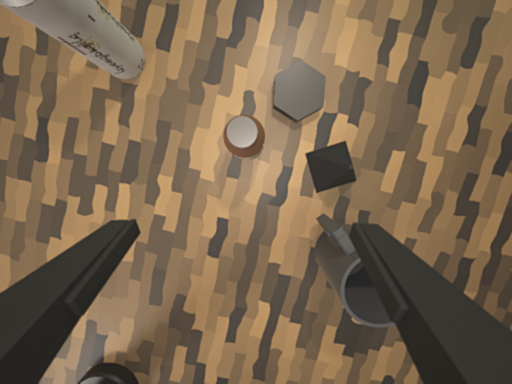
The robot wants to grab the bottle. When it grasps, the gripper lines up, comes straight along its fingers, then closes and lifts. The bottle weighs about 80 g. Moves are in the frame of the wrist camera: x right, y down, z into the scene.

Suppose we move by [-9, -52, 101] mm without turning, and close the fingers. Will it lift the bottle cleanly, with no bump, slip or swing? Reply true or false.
false

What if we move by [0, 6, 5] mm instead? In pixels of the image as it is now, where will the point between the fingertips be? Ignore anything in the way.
[244, 238]

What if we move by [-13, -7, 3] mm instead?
[216, 210]

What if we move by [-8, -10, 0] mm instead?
[226, 205]

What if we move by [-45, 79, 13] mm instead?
[154, 383]

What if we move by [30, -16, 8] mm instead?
[308, 189]

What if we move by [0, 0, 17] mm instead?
[245, 222]

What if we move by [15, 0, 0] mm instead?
[277, 227]

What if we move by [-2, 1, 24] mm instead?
[243, 222]
